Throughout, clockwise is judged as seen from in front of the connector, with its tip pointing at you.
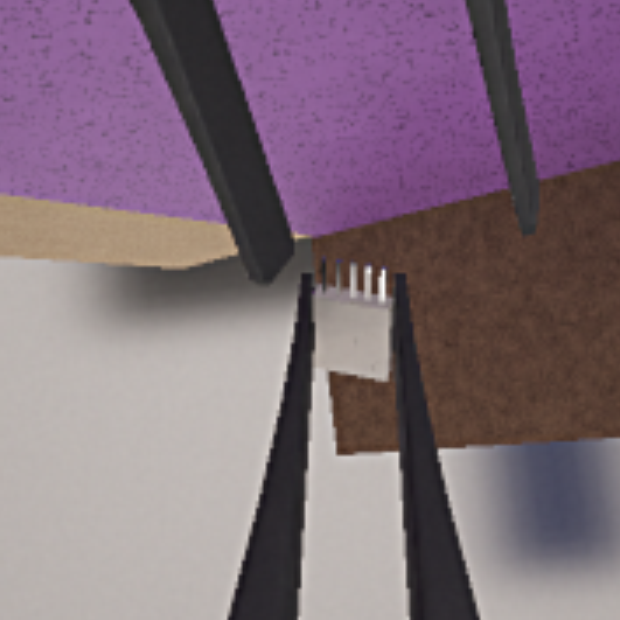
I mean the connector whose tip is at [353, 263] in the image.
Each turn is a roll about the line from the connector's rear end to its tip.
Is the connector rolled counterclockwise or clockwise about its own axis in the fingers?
clockwise

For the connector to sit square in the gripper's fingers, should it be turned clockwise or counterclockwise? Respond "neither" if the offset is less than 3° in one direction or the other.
counterclockwise
